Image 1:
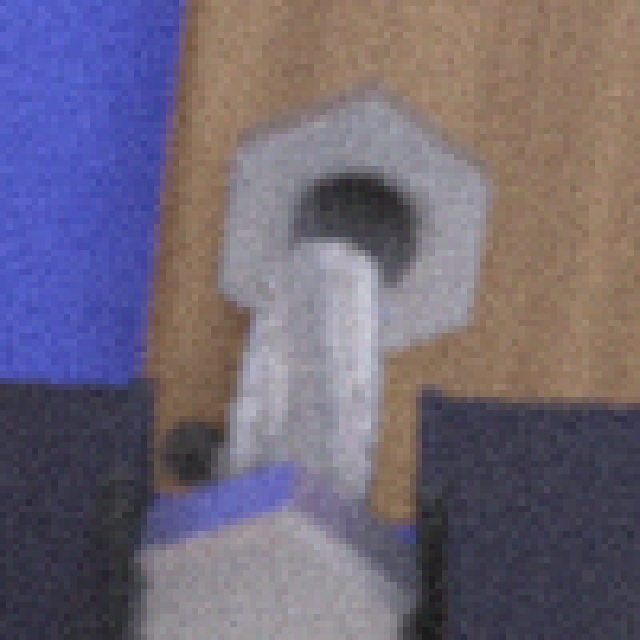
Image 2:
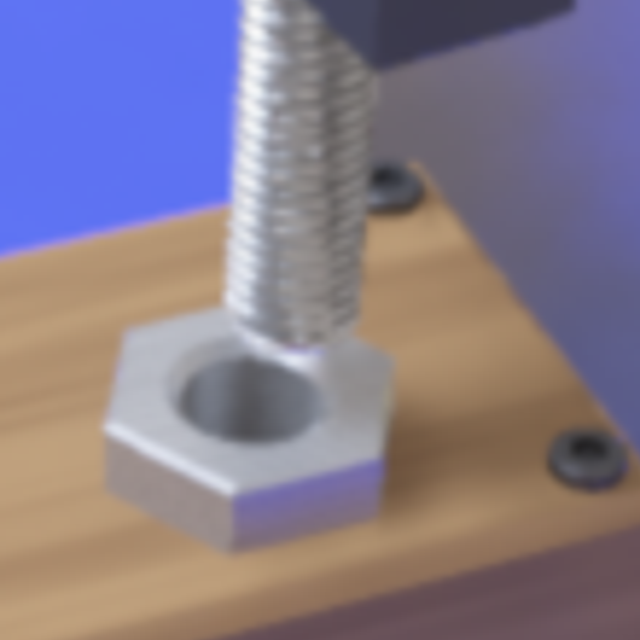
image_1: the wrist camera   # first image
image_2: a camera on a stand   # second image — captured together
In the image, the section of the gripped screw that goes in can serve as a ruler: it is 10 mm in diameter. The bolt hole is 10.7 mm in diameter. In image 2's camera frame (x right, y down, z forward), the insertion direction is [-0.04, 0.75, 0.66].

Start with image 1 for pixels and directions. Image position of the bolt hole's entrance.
(353, 241)
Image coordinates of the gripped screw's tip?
(325, 299)
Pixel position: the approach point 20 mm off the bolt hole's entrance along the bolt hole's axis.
(346, 336)
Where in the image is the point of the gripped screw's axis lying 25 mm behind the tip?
(303, 431)
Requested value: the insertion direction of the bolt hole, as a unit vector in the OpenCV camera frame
[-0.01, -0.24, 0.97]
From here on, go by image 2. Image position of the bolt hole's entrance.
(252, 389)
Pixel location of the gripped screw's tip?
(293, 314)
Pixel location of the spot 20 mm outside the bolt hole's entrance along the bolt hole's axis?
(262, 171)
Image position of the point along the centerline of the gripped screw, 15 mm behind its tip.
(303, 150)
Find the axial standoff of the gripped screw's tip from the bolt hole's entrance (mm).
7.6
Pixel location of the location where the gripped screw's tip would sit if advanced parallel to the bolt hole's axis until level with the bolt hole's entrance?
(289, 395)
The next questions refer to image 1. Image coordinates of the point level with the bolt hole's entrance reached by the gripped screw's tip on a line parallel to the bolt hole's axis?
(329, 264)
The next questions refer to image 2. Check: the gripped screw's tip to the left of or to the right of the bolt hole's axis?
Right
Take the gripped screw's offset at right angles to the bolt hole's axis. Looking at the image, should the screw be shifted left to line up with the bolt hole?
Yes
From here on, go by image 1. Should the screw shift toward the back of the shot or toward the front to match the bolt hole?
Toward the front
